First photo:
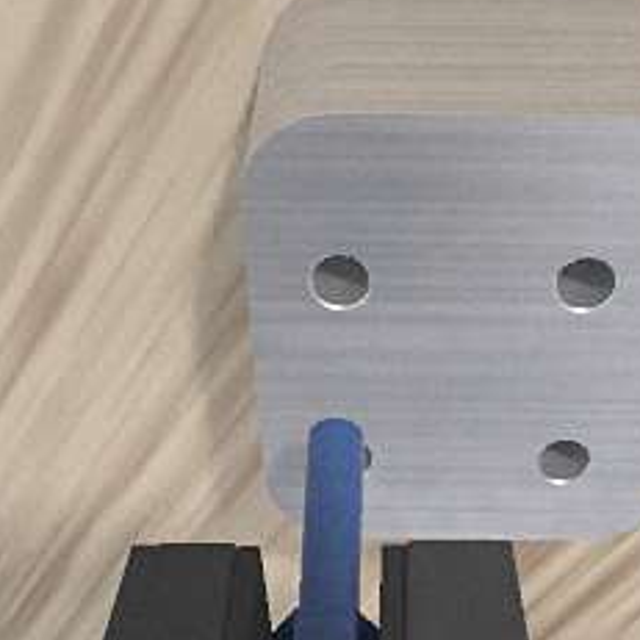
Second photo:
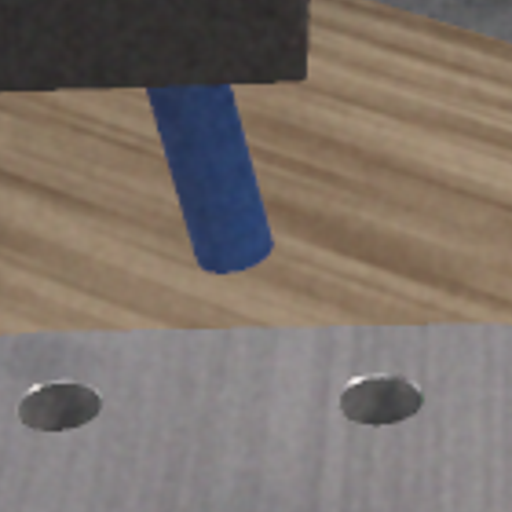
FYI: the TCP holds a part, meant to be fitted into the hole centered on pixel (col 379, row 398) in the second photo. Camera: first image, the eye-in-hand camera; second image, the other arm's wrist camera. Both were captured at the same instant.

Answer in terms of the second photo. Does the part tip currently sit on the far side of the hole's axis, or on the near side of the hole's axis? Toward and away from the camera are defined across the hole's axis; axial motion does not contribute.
far side
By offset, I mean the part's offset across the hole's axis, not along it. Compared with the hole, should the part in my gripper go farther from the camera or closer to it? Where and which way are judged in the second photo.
It should go closer to the camera.
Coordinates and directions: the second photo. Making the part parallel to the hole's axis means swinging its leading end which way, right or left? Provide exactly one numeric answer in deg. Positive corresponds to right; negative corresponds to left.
-8
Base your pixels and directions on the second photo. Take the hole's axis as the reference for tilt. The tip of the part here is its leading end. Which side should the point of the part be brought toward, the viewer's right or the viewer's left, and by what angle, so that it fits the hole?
The viewer's left, 8°
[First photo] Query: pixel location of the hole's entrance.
x=340, y=282
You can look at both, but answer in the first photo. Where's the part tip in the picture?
x=336, y=437
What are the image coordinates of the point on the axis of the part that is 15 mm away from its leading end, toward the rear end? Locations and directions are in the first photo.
x=331, y=548
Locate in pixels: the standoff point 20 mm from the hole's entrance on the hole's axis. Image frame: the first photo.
x=332, y=396
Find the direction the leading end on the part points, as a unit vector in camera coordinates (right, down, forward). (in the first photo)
[0.00, -0.82, 0.57]
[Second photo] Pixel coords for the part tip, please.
x=234, y=250
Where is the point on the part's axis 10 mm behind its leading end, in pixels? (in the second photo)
x=202, y=137
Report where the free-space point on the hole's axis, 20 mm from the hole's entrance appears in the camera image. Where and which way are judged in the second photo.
x=365, y=179
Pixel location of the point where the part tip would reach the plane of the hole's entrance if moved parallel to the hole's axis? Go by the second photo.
x=250, y=399
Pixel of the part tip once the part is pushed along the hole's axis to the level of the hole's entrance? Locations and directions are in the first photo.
x=341, y=359
